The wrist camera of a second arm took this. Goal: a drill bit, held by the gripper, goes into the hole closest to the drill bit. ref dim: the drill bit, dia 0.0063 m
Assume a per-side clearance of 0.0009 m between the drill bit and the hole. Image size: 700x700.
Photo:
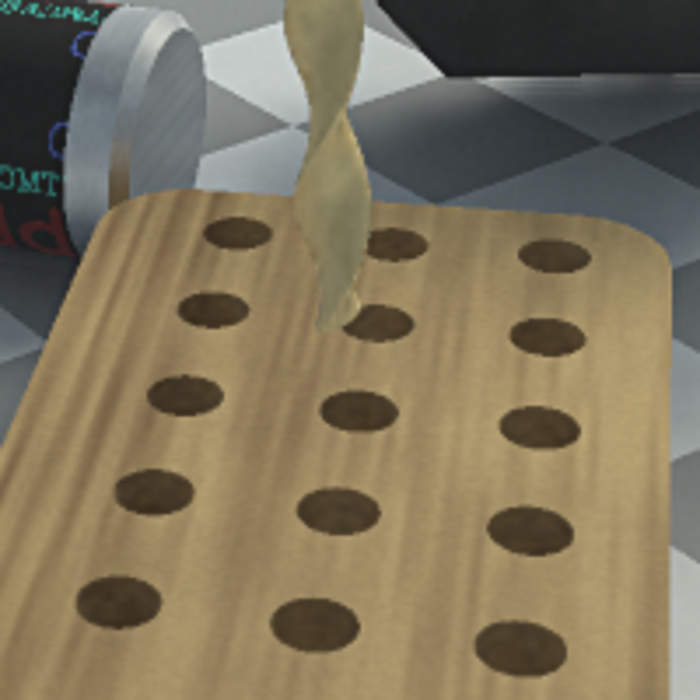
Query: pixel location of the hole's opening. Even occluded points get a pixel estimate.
(314, 624)

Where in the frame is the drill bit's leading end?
(337, 316)

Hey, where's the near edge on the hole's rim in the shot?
(313, 652)

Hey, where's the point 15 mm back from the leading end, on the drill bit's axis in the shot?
(329, 151)

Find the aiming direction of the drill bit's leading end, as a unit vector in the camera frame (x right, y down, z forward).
[0.13, 0.87, 0.47]

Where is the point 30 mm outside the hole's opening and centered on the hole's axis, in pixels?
(323, 340)

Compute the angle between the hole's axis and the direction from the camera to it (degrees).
52.0°

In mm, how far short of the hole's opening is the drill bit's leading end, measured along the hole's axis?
31.9 mm

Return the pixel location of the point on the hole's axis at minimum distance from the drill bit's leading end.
(324, 320)

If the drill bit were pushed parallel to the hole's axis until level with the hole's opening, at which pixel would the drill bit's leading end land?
(327, 619)

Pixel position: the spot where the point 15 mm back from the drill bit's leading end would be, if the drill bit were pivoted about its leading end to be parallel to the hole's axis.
(343, 154)

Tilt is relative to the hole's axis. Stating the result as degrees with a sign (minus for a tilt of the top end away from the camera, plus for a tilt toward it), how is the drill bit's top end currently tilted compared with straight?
-2.3°

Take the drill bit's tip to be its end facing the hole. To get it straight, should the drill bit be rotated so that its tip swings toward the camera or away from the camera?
Away from the camera

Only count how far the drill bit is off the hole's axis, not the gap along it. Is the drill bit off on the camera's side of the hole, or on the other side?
the other side

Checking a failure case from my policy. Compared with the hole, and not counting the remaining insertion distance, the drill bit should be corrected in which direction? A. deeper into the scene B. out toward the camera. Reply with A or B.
B
